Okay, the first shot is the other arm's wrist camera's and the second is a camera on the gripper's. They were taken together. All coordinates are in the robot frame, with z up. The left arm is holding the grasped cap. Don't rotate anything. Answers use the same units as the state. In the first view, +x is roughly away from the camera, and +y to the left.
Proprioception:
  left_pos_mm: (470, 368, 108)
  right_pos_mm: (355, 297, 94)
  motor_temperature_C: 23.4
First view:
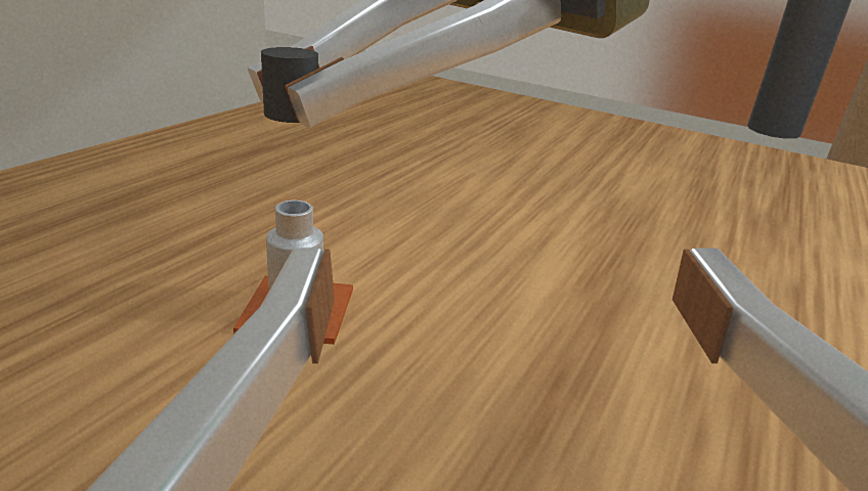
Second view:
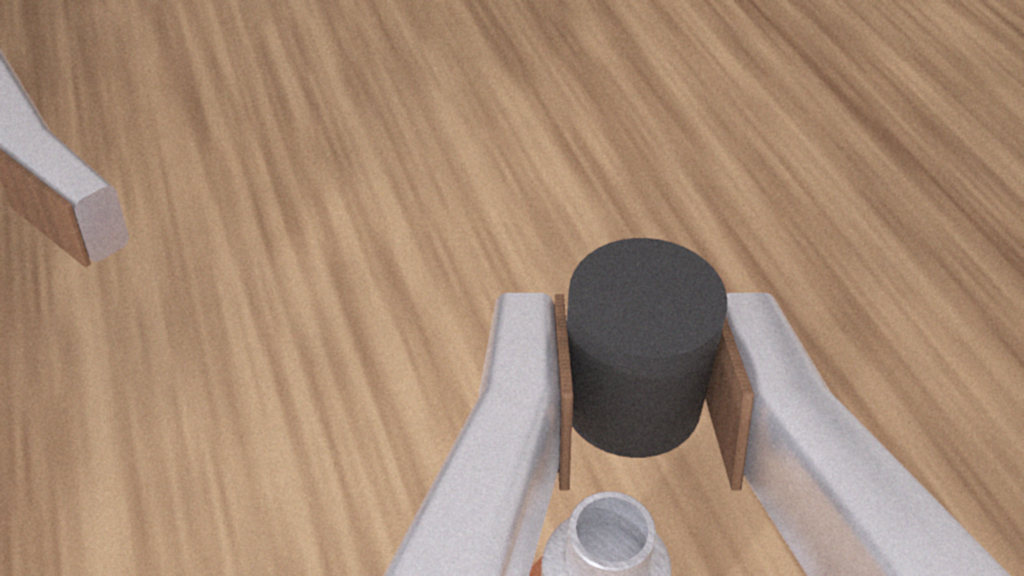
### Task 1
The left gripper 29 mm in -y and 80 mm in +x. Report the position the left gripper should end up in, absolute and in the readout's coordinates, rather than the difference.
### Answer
(550, 339, 108)
